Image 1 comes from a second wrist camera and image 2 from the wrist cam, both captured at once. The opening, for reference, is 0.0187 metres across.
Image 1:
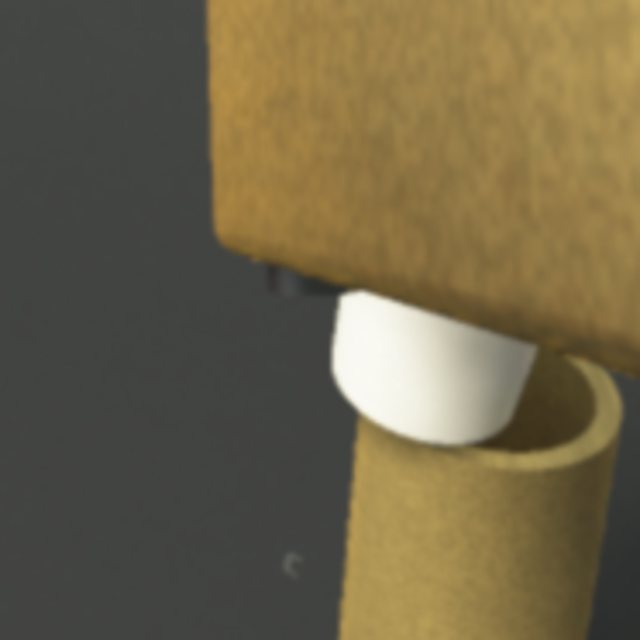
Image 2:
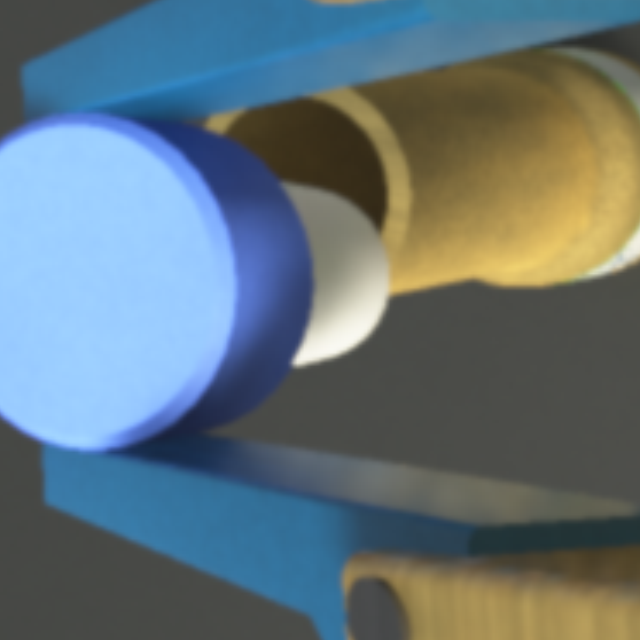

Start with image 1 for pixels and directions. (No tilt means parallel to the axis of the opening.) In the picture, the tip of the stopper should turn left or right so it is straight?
right
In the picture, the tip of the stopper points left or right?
left
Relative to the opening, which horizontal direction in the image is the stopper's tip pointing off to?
Left
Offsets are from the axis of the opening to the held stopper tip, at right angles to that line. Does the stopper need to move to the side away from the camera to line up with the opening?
Yes
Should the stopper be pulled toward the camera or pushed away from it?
pushed
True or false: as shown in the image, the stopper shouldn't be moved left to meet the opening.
True
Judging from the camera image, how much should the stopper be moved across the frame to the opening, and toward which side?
6 mm toward the right
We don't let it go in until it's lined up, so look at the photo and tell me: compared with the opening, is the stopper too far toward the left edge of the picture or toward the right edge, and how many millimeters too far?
Toward the left edge, 6 mm
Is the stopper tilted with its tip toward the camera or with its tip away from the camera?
It's tilted 3.1° with its tip away from the camera.
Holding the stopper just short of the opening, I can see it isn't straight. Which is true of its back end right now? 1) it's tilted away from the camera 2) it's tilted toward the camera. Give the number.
2
